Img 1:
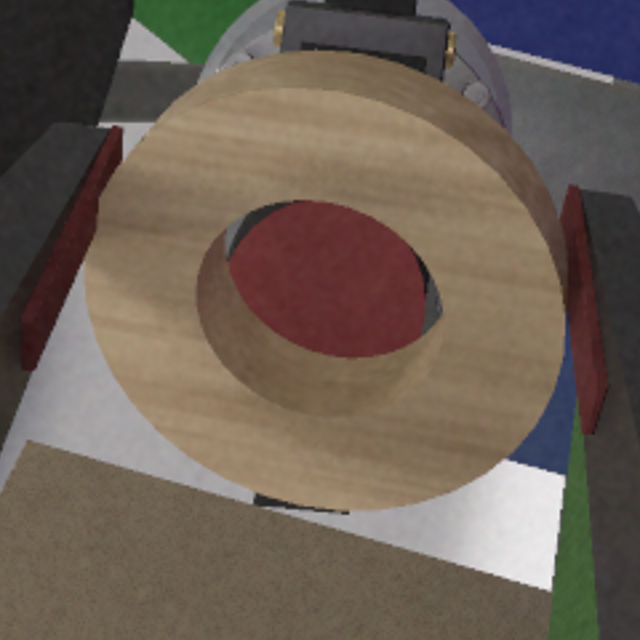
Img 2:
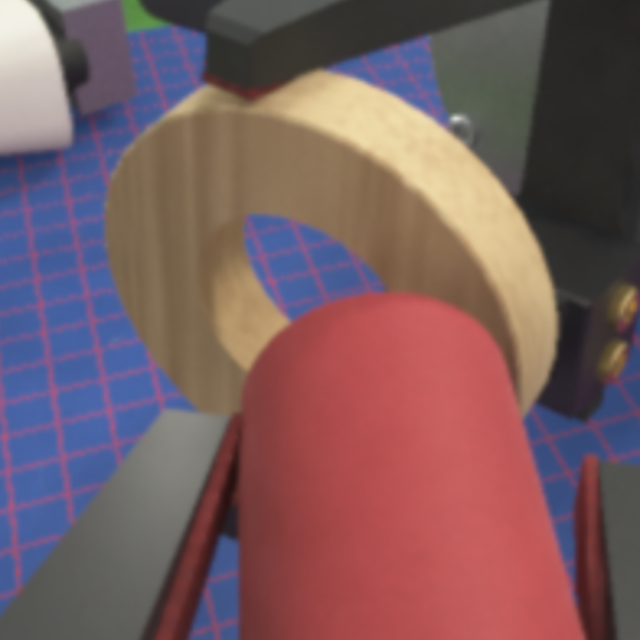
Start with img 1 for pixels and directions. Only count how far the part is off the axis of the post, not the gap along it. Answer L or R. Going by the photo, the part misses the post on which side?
R

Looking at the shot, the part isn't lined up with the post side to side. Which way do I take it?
Left

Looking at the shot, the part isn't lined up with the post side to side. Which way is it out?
Right

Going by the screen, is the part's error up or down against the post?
The error is up on the screen.

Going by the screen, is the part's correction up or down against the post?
The correction is down on the screen.

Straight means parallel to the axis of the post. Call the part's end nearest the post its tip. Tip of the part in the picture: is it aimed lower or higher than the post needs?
higher

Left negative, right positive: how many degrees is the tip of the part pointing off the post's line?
12°

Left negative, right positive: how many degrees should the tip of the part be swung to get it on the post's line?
-12°
